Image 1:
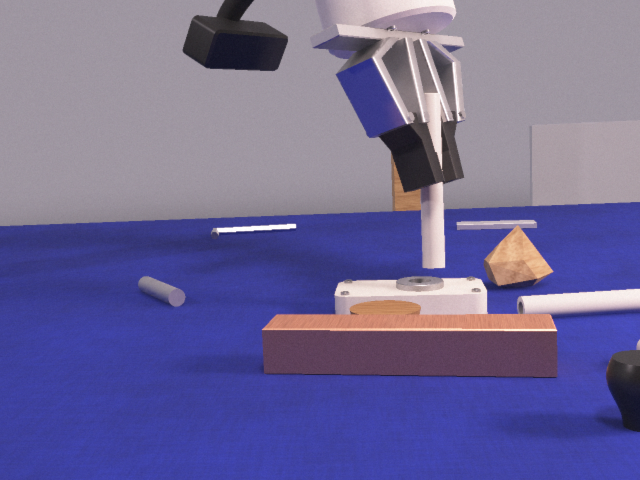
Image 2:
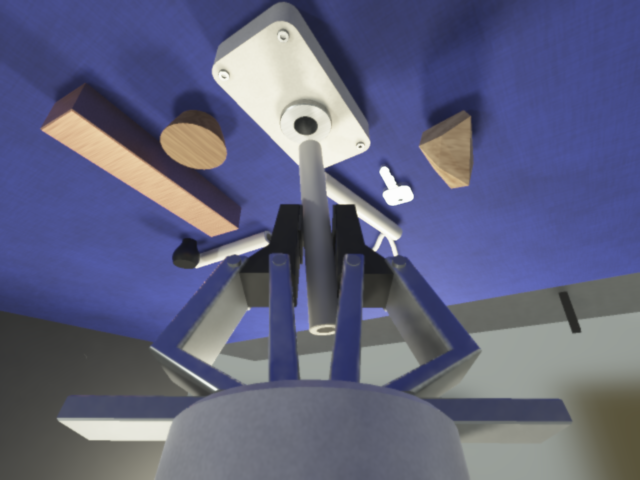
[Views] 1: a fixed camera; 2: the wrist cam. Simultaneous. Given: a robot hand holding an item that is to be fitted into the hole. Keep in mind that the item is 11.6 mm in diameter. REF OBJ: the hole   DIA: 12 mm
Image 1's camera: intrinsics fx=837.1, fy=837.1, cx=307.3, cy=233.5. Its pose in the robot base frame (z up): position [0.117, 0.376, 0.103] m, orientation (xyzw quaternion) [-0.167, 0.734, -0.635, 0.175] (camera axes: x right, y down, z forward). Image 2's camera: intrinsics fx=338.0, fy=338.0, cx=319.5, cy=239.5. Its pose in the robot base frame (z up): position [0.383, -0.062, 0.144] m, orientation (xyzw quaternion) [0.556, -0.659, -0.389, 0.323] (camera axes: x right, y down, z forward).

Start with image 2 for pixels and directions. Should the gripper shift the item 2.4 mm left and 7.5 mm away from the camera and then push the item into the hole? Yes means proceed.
No. That move goes the wrong way. Tilt the item's back end 5 degrees left and 3 degrees away from the camera, pivoting on its tip. Shift the item 2.4 mm left and 7.5 mm toward the camera. Then guide it straight in.
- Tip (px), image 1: (433, 267)
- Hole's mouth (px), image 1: (419, 280)
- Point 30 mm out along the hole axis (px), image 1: (418, 224)
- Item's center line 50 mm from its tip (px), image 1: (430, 171)
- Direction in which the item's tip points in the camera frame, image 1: [0.04, 1.00, 0.03]
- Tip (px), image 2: (310, 148)
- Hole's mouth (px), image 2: (305, 126)
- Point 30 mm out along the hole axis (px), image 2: (303, 174)
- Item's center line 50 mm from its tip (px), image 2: (317, 233)
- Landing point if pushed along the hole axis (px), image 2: (310, 138)
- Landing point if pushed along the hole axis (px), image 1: (434, 281)

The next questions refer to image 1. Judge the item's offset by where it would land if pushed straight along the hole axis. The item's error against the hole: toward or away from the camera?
Toward

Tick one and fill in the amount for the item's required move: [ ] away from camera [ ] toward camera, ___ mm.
Away from camera, 2.1 mm
